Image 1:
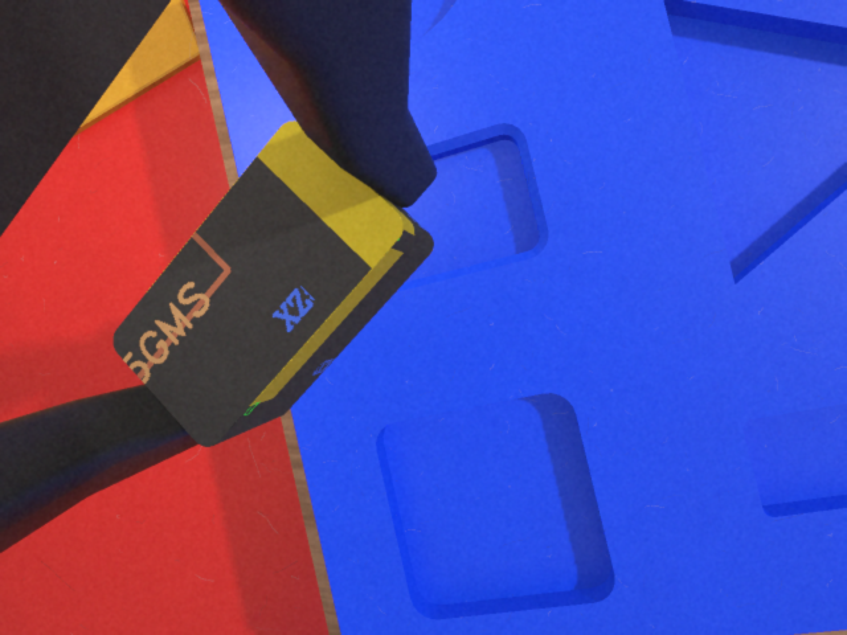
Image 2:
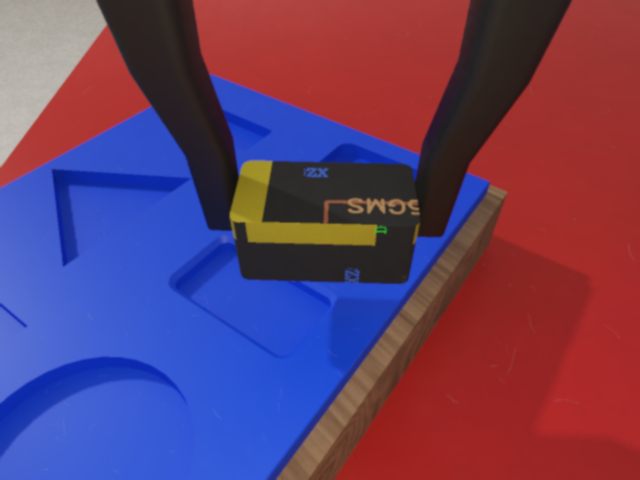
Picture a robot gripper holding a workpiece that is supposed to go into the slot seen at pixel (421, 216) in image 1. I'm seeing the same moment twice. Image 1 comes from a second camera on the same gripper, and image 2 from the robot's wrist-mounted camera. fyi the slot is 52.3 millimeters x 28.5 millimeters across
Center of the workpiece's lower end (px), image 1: (311, 291)
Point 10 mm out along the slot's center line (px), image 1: (411, 210)
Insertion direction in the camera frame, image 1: [0.21, -0.02, 0.98]
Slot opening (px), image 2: (251, 289)
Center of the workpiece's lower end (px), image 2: (325, 249)
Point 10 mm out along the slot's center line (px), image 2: (248, 271)
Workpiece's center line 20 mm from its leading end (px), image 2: (325, 201)
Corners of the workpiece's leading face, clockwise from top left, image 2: (251, 218), (402, 221), (409, 284), (239, 279)
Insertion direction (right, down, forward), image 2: [0.00, 0.70, 0.71]
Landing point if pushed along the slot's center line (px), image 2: (324, 294)
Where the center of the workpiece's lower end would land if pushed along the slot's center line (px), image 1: (350, 292)
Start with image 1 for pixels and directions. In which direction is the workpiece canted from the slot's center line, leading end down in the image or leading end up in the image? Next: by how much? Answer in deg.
Down, 1°
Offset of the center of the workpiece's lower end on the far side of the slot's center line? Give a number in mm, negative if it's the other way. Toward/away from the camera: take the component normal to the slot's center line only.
+12.6
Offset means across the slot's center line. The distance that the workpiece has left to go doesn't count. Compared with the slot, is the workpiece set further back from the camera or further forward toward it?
Further back
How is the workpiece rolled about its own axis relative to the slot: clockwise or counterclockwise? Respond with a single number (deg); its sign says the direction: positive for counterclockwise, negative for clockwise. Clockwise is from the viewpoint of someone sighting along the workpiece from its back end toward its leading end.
+33
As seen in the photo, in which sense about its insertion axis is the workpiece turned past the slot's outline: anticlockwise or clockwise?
anticlockwise
